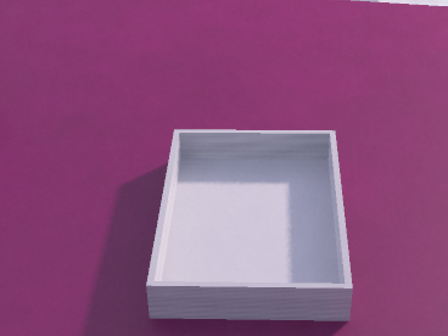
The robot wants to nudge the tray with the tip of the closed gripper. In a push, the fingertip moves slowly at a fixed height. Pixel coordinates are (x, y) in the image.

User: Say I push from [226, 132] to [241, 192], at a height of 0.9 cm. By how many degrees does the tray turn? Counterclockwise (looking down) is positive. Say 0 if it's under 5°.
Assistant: 0
